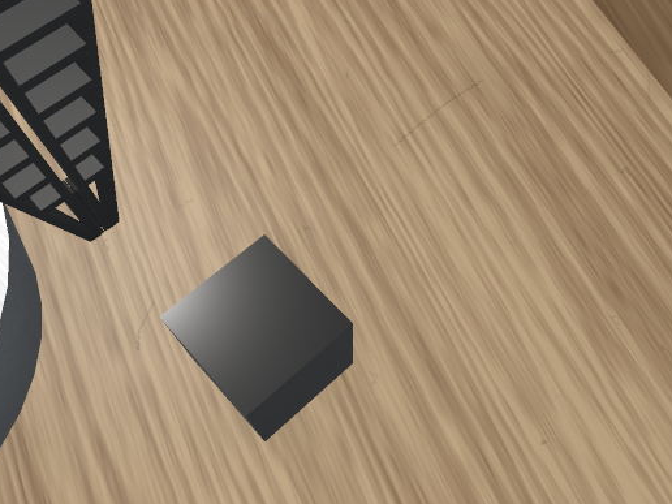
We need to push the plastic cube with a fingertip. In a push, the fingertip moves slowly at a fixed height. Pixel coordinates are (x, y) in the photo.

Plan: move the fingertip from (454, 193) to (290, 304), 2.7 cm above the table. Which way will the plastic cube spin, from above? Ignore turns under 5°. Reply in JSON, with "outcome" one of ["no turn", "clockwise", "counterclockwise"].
{"outcome": "no turn"}
